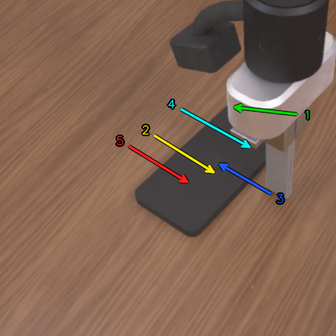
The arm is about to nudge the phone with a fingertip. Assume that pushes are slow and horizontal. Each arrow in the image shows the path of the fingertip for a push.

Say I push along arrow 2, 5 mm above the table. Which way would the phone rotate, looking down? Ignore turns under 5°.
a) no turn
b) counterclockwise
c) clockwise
b
